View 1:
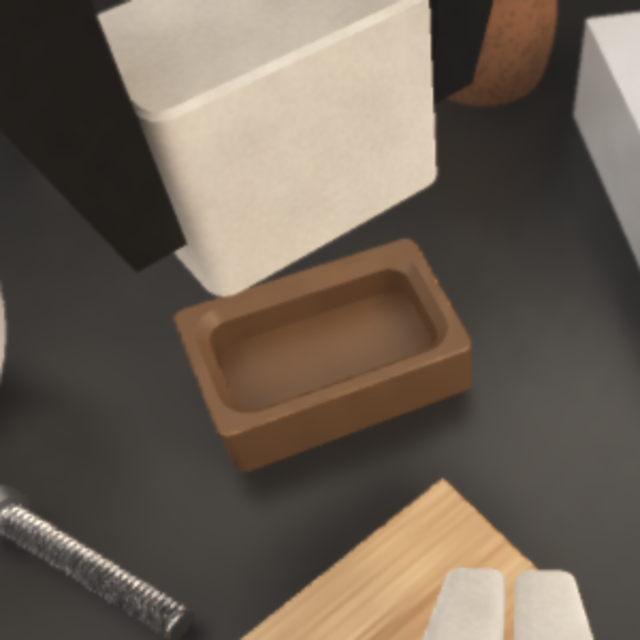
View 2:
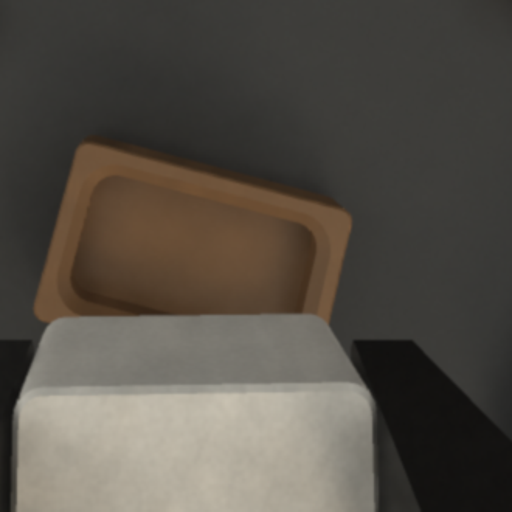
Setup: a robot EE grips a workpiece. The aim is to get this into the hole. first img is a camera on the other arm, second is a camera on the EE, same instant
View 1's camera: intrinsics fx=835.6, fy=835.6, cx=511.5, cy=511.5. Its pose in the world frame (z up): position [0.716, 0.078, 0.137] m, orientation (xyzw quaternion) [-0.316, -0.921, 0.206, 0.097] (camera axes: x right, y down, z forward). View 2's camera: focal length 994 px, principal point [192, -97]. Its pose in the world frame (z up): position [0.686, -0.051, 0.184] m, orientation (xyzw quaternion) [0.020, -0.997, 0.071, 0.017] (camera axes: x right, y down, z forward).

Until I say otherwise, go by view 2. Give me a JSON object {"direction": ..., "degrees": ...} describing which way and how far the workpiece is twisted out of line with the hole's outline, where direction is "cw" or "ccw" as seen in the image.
{"direction": "ccw", "degrees": 15}
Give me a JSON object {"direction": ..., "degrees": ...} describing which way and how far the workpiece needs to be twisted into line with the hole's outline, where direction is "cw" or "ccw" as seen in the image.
{"direction": "cw", "degrees": 15}
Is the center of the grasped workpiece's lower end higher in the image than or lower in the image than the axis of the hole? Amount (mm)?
lower, 8 mm
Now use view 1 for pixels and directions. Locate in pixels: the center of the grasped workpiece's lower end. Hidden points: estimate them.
[298, 200]
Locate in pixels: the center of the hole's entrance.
[322, 329]
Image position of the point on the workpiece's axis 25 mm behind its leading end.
[258, 27]
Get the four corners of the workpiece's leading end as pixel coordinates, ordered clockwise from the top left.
[152, 222], [365, 113], [438, 179], [222, 301]
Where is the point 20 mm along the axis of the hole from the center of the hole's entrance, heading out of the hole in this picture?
[303, 249]
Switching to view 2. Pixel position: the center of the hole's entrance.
[194, 264]
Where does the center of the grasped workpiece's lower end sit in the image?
[187, 391]
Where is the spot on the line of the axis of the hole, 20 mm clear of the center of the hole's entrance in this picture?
[200, 294]
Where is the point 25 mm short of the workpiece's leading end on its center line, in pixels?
[195, 475]
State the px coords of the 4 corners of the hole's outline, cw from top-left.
[97, 171], [323, 231], [293, 359], [63, 298]
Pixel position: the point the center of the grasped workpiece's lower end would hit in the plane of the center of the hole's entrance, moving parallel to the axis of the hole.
[180, 312]
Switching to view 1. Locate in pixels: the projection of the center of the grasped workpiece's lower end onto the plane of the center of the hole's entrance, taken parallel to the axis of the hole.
[336, 362]
